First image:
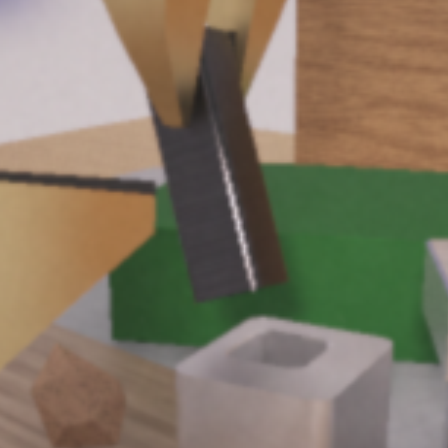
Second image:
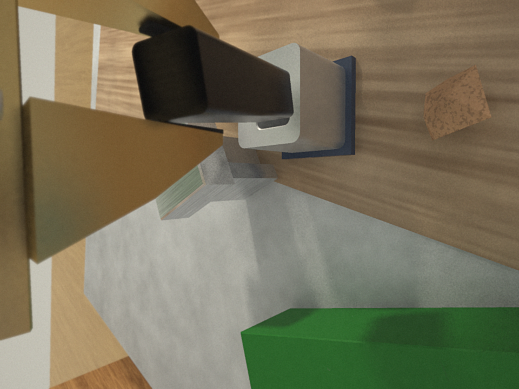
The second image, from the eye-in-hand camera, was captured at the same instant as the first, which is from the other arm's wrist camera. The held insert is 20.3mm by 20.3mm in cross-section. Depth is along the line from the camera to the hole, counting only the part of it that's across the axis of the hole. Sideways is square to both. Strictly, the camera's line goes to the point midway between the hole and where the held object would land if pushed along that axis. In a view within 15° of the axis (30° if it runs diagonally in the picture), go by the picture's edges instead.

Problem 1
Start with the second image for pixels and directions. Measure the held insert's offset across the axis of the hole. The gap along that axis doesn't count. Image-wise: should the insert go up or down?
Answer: Down
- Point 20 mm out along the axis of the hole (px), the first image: (280, 276)
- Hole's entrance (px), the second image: (271, 105)
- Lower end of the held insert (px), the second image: (270, 97)
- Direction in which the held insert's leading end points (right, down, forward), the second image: [0.39, -0.21, 0.90]
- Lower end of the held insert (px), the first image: (242, 292)
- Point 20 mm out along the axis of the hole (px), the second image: (243, 98)

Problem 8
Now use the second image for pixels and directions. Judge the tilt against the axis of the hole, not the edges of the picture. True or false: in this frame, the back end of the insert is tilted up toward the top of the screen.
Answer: False

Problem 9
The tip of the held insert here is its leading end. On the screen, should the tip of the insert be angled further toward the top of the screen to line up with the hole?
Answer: No
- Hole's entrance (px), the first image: (279, 348)
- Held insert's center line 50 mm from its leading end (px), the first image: (199, 113)
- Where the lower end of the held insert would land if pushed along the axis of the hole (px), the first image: (242, 340)

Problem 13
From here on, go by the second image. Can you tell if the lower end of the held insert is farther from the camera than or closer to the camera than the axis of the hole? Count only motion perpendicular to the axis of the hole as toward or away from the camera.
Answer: Closer

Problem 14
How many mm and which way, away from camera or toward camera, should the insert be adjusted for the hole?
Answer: 11 mm away from the camera.
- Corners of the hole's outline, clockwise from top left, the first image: (222, 354), (261, 328), (334, 342), (299, 369)

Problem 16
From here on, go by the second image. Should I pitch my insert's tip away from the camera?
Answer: No.

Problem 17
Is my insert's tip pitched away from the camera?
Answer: Yes.
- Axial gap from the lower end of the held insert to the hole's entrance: 14 mm
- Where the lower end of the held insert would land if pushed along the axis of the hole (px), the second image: (289, 102)

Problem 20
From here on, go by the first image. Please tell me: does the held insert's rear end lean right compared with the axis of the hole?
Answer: No

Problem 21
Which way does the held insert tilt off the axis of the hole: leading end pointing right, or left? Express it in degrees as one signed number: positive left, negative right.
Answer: -14
